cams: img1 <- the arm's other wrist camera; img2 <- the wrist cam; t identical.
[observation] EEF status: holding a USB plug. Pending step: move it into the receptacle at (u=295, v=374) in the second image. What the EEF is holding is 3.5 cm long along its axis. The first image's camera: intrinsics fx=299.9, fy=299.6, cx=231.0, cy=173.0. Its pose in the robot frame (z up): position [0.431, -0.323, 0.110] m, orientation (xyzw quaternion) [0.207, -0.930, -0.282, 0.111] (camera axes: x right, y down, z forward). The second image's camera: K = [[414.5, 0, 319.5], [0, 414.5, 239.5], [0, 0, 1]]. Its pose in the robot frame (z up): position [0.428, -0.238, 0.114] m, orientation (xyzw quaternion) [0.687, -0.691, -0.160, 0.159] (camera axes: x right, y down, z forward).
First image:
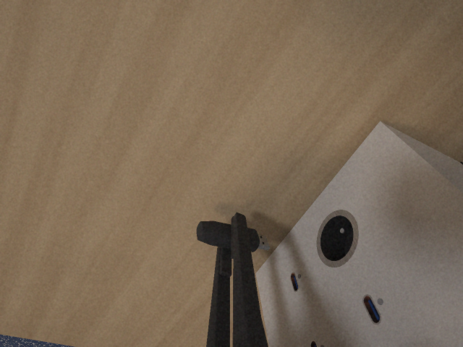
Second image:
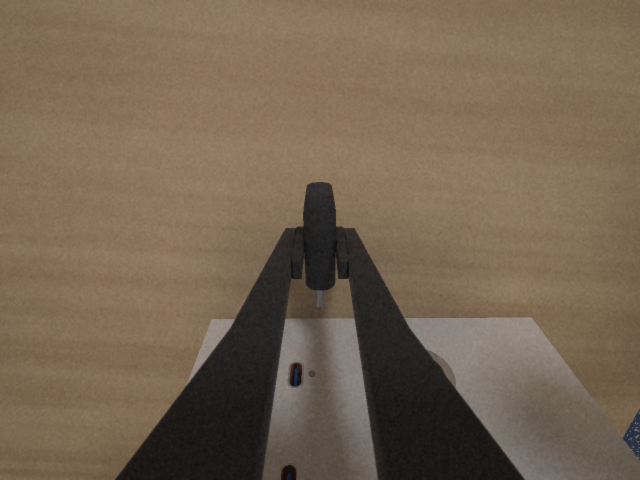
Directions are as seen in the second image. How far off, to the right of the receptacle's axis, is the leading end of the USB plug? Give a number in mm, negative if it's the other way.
+7.5
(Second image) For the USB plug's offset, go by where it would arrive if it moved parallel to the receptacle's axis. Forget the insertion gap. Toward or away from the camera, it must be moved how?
Toward the camera
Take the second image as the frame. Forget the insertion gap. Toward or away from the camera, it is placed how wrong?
Too far away from the camera
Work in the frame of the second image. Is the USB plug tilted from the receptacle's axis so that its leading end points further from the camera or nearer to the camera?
further
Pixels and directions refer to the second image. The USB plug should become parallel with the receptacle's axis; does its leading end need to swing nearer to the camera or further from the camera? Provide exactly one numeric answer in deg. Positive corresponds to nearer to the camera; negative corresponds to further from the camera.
+7
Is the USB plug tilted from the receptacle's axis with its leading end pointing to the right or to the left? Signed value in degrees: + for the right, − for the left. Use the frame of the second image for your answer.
+1
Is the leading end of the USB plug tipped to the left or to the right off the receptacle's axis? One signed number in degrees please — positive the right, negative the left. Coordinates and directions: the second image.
+1
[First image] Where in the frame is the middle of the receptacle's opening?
x=294, y=281
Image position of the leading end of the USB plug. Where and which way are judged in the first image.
x=266, y=242
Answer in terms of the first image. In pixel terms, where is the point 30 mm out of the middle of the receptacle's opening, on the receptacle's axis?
x=238, y=267
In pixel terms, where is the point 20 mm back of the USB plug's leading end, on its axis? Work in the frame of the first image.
x=229, y=236
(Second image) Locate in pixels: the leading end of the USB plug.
x=320, y=298
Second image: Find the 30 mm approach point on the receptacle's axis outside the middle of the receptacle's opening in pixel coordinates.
x=292, y=282
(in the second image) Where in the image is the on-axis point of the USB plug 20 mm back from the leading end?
x=319, y=240
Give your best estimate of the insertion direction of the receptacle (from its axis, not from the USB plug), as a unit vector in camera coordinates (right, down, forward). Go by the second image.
[0.01, 0.90, 0.44]
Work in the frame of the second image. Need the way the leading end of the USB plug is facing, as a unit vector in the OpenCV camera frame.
[0.01, 0.84, 0.54]
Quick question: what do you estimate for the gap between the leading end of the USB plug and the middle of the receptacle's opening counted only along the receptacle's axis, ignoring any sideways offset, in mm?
16.6
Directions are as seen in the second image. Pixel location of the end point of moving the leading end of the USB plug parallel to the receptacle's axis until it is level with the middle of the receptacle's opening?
x=320, y=343
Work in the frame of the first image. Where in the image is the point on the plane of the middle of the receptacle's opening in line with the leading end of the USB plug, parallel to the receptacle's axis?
x=295, y=251
